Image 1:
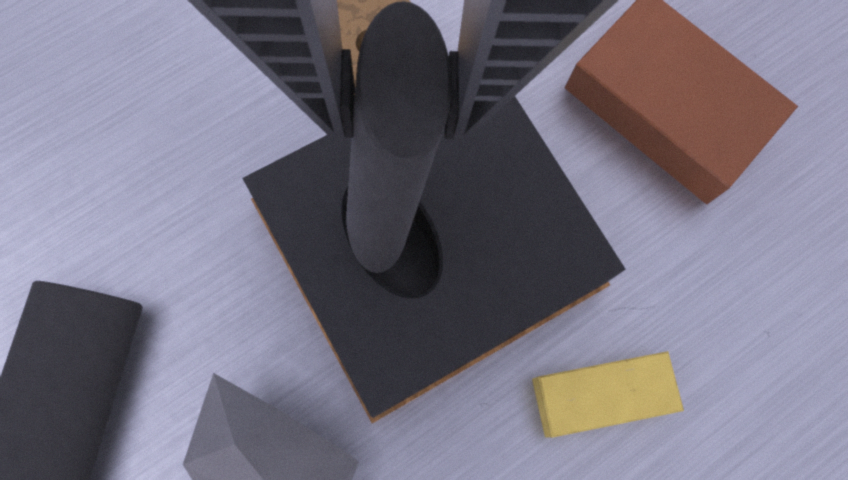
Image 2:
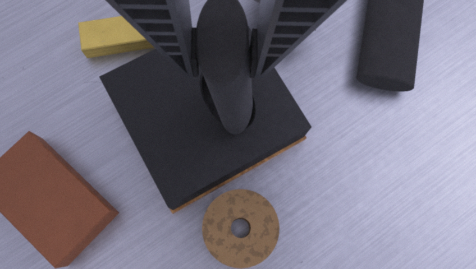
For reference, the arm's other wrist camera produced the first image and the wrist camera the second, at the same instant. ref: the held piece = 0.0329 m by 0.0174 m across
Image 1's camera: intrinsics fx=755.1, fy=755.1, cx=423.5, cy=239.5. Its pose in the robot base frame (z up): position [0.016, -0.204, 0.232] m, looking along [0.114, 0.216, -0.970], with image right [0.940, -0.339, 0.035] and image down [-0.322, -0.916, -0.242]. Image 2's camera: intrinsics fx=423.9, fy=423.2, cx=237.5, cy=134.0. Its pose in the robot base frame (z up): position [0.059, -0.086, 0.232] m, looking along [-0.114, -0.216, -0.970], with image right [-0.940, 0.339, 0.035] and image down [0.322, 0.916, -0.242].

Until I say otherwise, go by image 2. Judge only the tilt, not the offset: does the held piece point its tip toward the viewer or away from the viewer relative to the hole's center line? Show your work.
If it were straight, the held piece would be seen about 18° from end-on
It's seen about 16° from end-on
Its top leans 18 - 16 = 2° toward the viewer, so its tip points away from the viewer
Answer: Away

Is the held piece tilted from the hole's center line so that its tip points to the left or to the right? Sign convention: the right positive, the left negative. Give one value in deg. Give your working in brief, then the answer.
Tip at x=235, y=102
50 mm back along its center line: x=228, y=68
If it were straight, that would be at x=239, y=62
The difference has a component of 10.5 px to the left
At about 2.56 px/mm, that's 10.5 / 2.56 = 4.1 mm
Its top leans asin(4.1 / 50) = 5° that way, so its tip points to the right
Answer: 5

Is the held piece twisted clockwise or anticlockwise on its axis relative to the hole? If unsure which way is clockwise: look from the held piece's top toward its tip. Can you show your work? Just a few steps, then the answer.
Across its tip, its midline runs from x=219, y=103 to x=251, y=102
Matched to the hole, that would run from x=221, y=110 to x=248, y=95
So it's rolled about 30° clockwise
Answer: Clockwise

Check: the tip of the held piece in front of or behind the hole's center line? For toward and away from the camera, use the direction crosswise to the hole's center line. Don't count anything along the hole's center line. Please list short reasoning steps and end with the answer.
Image 2: tip at x=235, y=102, hole at x=227, y=95
Image 1: tip at x=377, y=216, hole at x=392, y=234
Let g be the gap along the axis, d the offset away from image 2's camera, and s the offset to the right in image 2
s ≈ 4.3 mm
In image 2 it looks -3.5 mm out along the axis: 0.33 g + 0.94 d - 0.03 s = -3.5
In image 1 it looks 5.1 mm out along the axis: 0.25 g - 0.96 d + 0.09 s = 5.1
Solving: g = 2.2 mm, d = -4.3 mm
Answer: In front

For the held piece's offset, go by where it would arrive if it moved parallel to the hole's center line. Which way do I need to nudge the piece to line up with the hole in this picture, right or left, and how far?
Left, 4.3 mm

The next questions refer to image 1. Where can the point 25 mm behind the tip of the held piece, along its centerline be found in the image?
x=383, y=184

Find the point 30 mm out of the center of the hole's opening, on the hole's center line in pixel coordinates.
x=391, y=204

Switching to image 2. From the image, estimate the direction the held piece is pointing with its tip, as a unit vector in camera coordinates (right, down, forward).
[0.05, 0.19, 0.98]

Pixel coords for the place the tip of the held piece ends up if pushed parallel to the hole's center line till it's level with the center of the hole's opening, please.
x=235, y=104

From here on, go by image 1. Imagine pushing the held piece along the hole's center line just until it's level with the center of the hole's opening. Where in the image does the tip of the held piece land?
x=377, y=218
